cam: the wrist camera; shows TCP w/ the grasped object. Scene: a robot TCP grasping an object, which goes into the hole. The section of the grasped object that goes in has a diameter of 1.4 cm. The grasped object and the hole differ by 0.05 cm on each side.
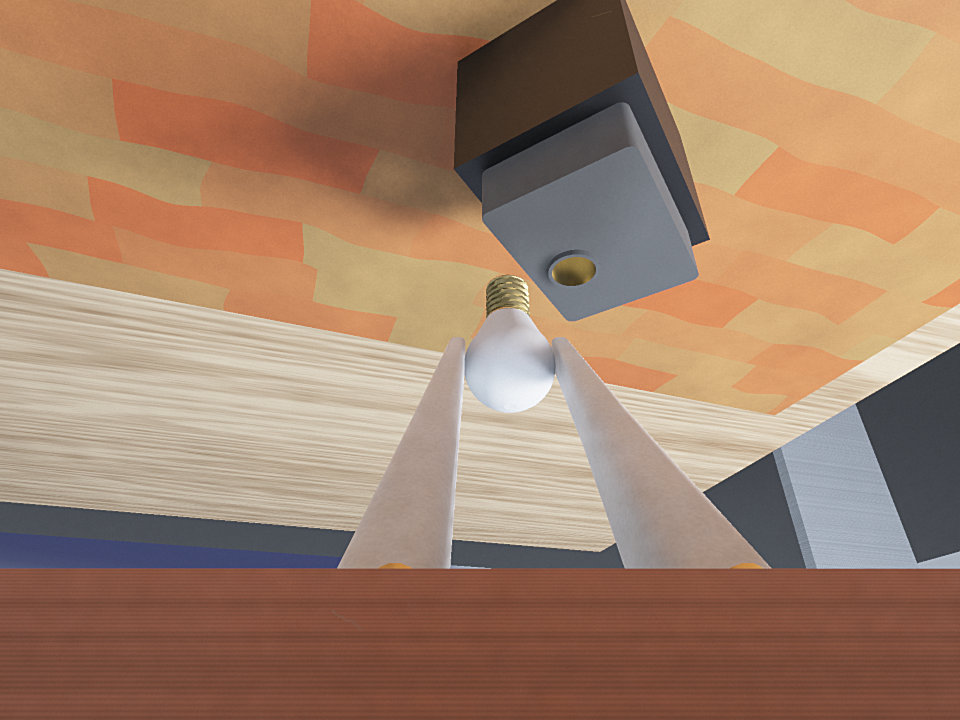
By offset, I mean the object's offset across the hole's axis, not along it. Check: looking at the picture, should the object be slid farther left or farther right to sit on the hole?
Farther right
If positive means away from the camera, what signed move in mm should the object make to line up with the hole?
+8.9 mm
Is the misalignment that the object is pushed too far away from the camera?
No
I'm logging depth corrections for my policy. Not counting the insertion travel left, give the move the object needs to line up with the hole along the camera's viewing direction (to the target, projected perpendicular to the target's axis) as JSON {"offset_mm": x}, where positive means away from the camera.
{"offset_mm": 8.9}
